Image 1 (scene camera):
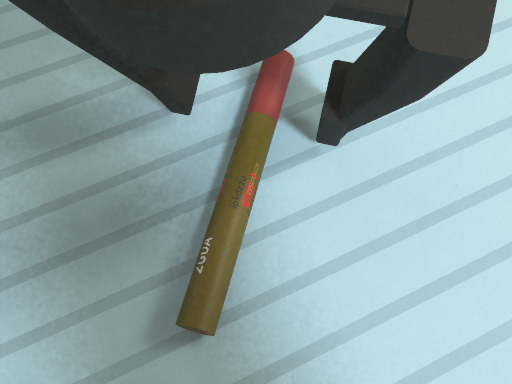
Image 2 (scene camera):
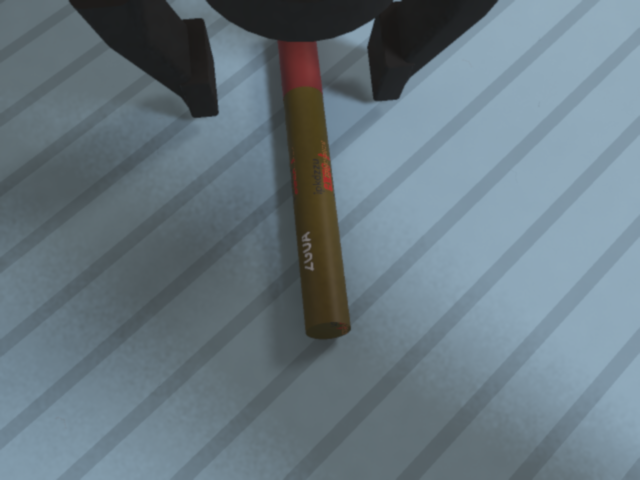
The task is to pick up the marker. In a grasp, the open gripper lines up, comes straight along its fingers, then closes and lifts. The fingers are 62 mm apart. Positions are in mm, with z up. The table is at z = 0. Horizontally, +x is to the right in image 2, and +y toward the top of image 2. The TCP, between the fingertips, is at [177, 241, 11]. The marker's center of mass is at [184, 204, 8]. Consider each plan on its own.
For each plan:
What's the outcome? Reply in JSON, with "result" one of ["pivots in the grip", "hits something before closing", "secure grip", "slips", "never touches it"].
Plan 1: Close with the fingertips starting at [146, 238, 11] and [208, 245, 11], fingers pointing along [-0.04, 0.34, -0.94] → {"result": "secure grip"}
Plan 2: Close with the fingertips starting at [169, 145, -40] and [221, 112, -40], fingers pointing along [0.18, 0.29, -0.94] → {"result": "hits something before closing"}
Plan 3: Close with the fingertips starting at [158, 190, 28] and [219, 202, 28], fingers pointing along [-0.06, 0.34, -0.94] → {"result": "never touches it"}
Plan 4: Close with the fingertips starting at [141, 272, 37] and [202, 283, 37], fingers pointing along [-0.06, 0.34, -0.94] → {"result": "never touches it"}
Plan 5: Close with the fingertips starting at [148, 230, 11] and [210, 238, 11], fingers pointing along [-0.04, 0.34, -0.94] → {"result": "secure grip"}
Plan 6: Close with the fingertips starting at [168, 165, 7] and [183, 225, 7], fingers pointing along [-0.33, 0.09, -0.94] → {"result": "hits something before closing"}
